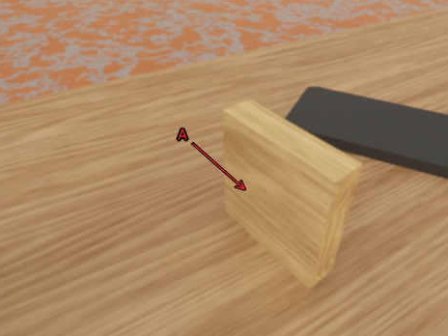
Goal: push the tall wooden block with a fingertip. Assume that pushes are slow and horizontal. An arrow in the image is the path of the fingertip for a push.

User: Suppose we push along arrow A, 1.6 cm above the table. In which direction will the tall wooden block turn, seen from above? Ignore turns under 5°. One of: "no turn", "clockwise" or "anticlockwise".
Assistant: no turn
